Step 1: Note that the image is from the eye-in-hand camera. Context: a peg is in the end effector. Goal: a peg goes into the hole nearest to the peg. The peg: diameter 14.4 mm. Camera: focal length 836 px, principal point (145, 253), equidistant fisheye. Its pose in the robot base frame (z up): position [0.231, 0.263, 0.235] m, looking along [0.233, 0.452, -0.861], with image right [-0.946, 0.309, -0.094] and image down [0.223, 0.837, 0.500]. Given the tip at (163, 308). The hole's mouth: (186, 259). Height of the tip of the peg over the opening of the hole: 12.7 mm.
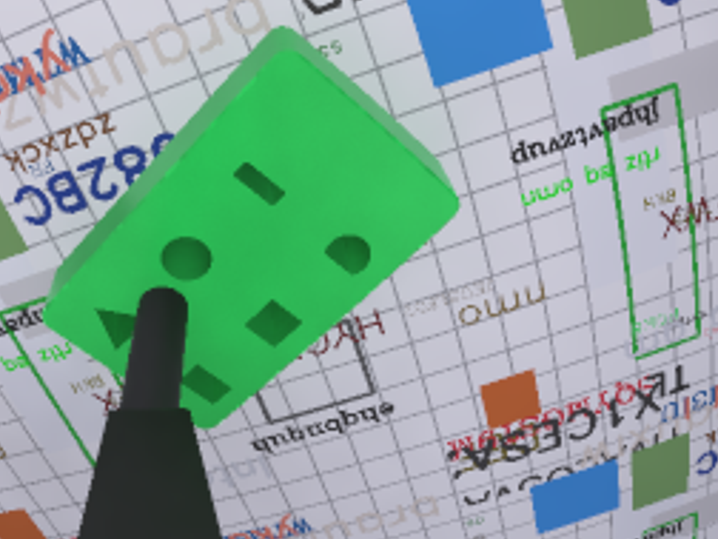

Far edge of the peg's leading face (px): (160, 328)
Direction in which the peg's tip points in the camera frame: [0.09, -0.50, 0.86]
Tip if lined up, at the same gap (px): (183, 282)
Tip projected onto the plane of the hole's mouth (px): (166, 284)
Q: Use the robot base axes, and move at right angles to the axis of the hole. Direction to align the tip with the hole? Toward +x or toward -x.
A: -x
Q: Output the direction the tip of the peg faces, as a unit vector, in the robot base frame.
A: [0.00, 0.00, -1.00]
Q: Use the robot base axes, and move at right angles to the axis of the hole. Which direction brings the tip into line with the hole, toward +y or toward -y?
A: -y
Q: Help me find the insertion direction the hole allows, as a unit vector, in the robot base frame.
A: [0.00, 0.00, -1.00]
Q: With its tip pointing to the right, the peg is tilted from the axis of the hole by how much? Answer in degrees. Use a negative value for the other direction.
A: 0
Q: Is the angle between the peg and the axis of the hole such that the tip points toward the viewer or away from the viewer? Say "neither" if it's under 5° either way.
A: neither
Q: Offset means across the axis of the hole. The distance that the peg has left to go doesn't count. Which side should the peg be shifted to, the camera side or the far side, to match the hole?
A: The camera side, 9.4 mm.
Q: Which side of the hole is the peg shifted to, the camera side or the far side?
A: The far side, 9.4 mm.
